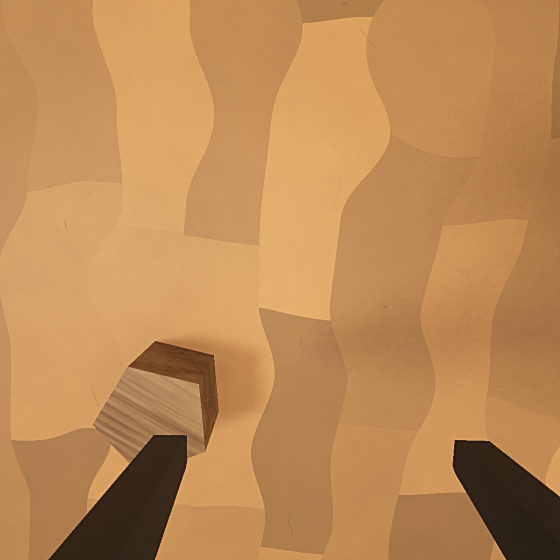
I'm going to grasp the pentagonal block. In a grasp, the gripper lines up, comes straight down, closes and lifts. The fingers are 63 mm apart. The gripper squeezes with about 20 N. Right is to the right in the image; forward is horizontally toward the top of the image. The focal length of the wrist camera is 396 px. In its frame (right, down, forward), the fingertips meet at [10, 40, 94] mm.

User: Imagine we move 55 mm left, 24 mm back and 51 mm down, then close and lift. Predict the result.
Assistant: It's held firmly, and lifts cleanly.

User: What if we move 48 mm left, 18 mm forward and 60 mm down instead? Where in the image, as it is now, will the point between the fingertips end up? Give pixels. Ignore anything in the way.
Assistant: [180, 316]
